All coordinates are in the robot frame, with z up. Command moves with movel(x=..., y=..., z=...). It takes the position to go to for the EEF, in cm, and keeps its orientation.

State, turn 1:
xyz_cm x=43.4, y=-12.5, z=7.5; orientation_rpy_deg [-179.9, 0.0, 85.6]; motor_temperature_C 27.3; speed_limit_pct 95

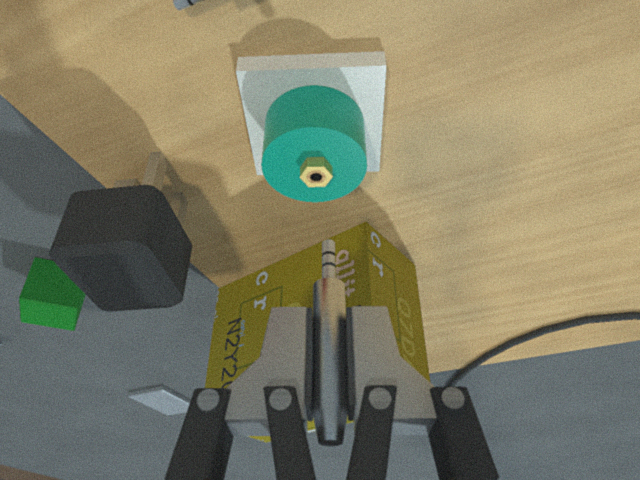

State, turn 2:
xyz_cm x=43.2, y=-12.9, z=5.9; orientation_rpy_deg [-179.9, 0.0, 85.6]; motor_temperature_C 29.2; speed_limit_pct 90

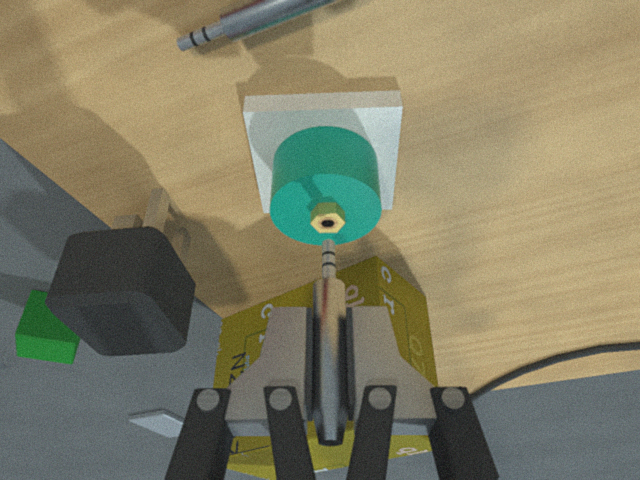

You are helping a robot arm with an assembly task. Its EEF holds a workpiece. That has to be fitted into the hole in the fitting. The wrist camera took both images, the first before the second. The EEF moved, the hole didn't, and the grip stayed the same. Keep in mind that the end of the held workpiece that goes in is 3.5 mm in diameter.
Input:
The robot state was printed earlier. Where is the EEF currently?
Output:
x=43.2, y=-12.9, z=5.9
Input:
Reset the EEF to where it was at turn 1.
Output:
movel(x=43.4, y=-12.5, z=7.5)
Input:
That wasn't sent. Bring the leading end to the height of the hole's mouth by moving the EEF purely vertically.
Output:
movel(x=43.2, y=-12.9, z=5.3)
